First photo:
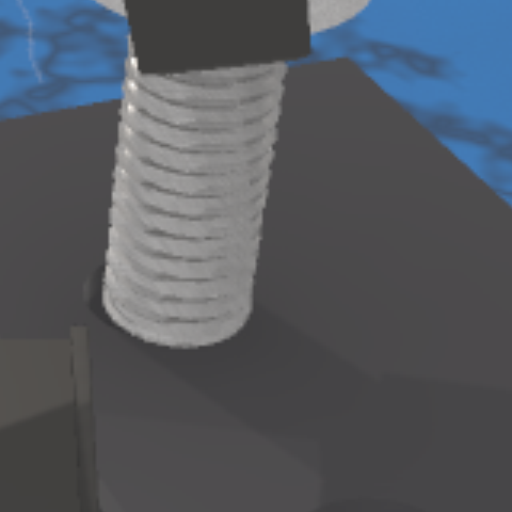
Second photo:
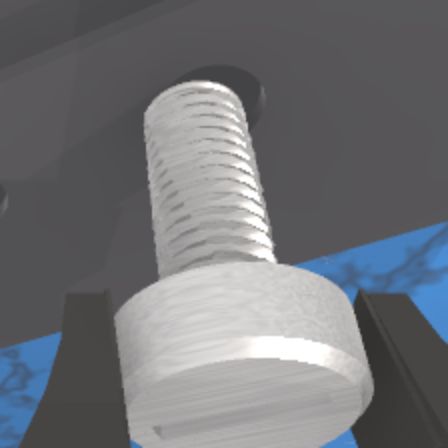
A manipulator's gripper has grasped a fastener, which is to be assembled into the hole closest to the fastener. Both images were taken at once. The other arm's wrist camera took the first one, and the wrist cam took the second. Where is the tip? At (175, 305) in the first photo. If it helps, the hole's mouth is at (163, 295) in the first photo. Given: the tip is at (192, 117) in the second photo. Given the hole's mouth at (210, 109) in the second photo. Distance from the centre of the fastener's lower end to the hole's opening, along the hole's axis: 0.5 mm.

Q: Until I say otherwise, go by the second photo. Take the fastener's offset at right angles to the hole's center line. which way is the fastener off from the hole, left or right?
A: left
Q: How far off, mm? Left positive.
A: 2.8 mm
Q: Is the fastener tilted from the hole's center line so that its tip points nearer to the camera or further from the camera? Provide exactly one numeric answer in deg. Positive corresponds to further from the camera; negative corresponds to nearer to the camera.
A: -1
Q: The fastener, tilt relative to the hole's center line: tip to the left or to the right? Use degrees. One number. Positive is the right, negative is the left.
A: +2
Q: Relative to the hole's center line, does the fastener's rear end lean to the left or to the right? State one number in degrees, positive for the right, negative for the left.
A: -2
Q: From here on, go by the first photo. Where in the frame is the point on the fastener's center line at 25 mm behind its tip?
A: (200, 102)
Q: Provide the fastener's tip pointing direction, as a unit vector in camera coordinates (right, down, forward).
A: [-0.06, 0.83, 0.56]
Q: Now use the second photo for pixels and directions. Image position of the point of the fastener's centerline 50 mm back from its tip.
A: (237, 400)
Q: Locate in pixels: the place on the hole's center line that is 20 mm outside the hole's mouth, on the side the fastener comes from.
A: (231, 200)
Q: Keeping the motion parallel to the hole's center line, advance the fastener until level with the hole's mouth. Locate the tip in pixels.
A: (192, 115)
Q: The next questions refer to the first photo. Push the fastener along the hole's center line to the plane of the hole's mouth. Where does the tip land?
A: (174, 309)
